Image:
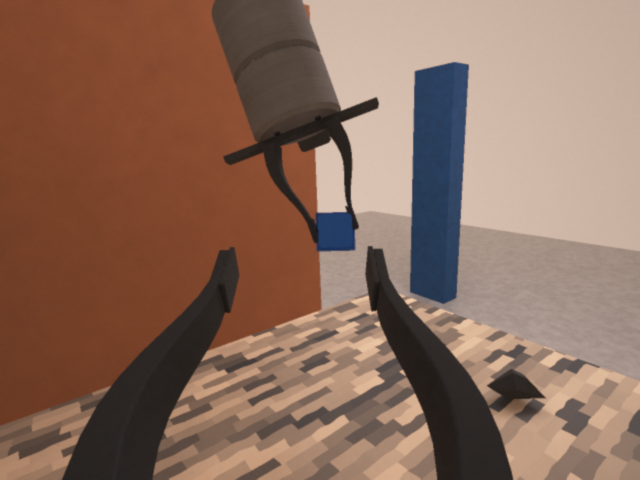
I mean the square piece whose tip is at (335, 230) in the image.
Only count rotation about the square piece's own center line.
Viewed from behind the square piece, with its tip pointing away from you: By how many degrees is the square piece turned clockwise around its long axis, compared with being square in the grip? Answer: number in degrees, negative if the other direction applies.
-18
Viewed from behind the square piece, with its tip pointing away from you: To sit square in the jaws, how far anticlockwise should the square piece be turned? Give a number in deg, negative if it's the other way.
-18
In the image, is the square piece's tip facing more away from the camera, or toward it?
toward
